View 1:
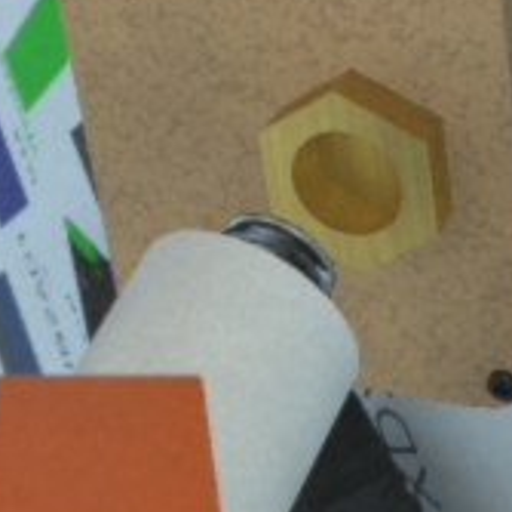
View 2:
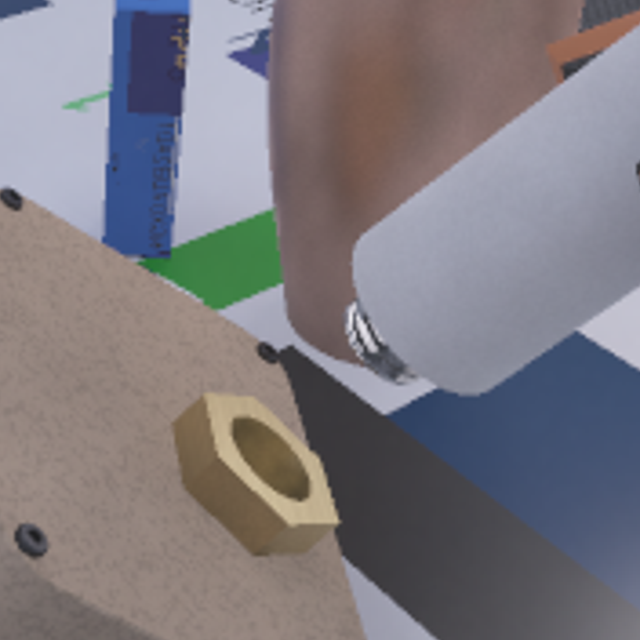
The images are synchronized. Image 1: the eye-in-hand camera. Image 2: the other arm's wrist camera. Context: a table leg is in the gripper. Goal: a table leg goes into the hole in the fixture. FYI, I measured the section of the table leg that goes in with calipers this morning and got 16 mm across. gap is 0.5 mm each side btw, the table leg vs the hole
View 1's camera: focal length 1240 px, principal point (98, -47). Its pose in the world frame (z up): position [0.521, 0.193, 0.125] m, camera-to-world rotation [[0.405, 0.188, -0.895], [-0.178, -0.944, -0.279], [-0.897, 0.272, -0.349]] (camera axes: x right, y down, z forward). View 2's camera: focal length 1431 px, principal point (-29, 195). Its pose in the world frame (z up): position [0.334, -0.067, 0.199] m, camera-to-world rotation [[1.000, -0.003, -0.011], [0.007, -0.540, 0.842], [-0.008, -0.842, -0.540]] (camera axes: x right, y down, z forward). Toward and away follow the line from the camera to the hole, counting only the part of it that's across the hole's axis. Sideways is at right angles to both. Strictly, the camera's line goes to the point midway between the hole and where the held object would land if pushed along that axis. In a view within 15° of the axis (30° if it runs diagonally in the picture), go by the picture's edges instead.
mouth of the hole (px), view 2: (271, 457)
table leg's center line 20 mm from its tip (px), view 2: (473, 275)
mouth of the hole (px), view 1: (345, 183)
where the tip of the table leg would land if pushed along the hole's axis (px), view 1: (346, 162)

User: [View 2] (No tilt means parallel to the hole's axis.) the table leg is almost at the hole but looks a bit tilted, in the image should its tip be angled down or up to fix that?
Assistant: its tip should be angled down.

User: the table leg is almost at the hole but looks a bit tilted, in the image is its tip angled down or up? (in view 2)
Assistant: its tip is angled up.

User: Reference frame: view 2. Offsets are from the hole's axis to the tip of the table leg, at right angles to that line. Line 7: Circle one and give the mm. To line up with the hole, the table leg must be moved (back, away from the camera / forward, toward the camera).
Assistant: Forward, toward the camera, 3.1 mm

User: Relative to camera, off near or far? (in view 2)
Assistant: Far
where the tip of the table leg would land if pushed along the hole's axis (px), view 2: (269, 444)
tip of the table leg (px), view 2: (381, 342)
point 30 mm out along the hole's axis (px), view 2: (403, 337)
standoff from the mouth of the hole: 25.8 mm
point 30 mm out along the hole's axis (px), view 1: (268, 296)
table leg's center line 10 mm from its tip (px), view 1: (248, 314)

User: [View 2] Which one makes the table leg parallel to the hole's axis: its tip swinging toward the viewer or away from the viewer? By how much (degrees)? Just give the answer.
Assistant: toward, 16°

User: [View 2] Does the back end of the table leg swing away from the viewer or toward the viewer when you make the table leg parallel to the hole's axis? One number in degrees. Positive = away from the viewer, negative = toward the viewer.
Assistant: 16
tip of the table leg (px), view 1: (280, 254)
